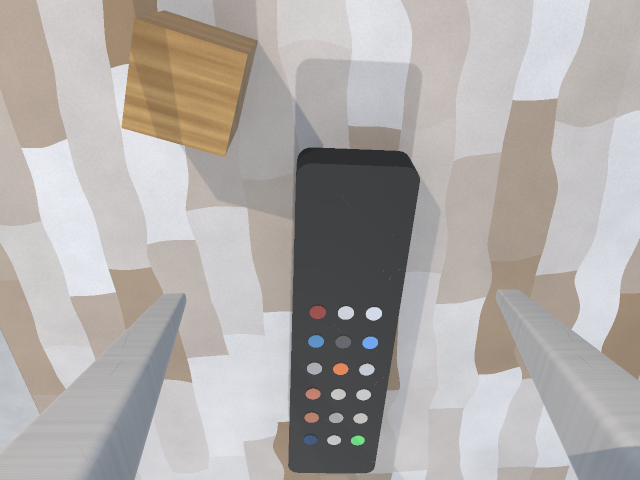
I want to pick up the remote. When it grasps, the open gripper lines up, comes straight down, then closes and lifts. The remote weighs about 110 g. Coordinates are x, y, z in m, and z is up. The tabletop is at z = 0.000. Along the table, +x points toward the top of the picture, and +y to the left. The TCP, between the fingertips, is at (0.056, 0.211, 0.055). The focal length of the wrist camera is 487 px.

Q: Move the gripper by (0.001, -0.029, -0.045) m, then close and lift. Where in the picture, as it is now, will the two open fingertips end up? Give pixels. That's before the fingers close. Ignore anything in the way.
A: (281, 228) and (528, 226)

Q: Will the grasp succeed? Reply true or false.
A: false
